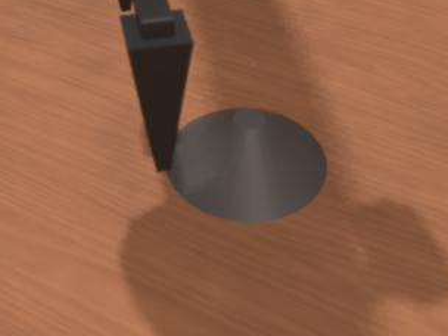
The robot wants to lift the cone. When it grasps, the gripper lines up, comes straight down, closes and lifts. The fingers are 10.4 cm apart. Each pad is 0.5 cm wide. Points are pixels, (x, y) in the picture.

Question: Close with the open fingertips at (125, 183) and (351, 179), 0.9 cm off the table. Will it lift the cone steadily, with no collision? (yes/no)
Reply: no
